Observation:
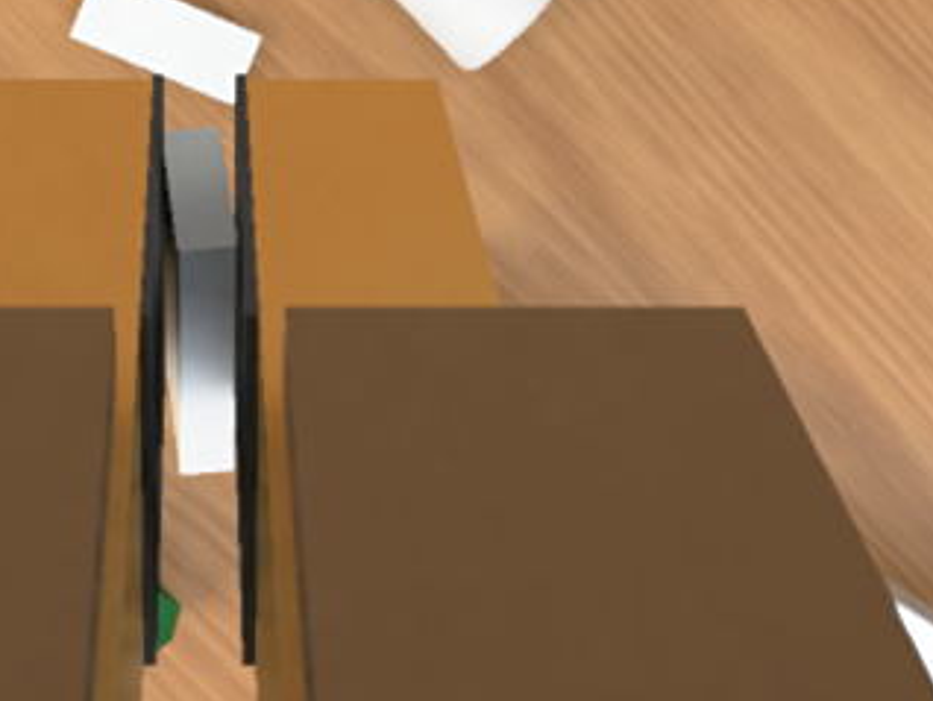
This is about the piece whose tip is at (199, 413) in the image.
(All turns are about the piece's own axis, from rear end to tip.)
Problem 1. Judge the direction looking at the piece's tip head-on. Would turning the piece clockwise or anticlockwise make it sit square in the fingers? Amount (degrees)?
anticlockwise, 6.2°
